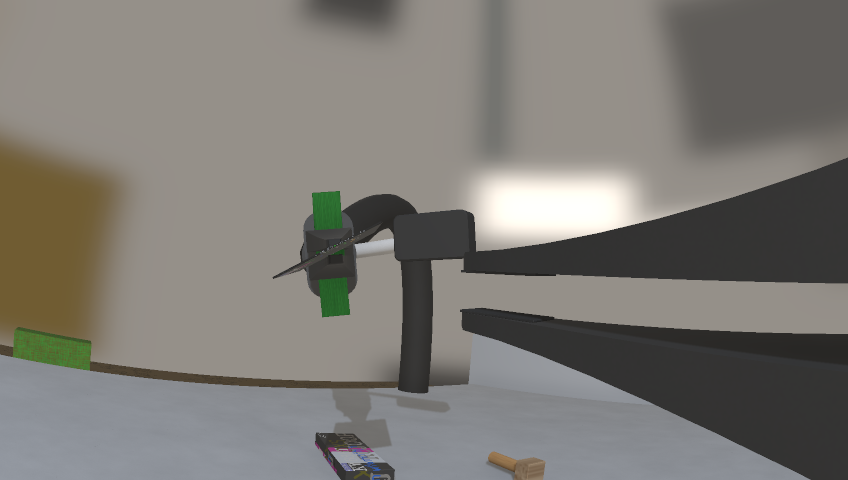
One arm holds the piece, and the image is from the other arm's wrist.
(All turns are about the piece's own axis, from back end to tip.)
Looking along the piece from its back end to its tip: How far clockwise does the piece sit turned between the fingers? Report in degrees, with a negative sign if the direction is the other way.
22
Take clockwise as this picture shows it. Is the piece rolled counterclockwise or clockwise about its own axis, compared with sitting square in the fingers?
Counterclockwise
